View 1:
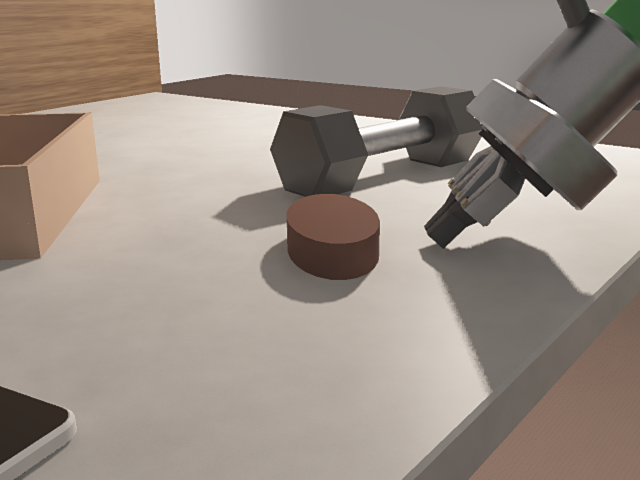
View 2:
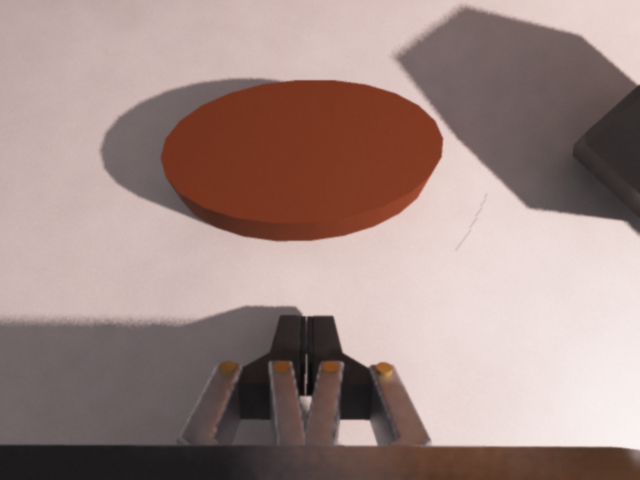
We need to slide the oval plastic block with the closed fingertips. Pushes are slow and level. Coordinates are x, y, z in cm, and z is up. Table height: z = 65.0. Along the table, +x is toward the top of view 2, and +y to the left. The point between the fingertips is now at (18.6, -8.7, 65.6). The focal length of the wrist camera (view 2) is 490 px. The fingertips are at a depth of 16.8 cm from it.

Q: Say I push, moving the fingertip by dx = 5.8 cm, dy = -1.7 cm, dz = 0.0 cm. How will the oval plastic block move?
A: It slides, and turns counterclockwise by about 25° (seen from above).

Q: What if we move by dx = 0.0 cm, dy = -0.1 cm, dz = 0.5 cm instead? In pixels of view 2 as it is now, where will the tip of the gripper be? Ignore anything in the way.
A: (308, 330)

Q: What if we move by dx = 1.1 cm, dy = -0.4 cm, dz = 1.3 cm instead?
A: (319, 293)

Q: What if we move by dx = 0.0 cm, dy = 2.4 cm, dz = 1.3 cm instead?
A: (229, 327)
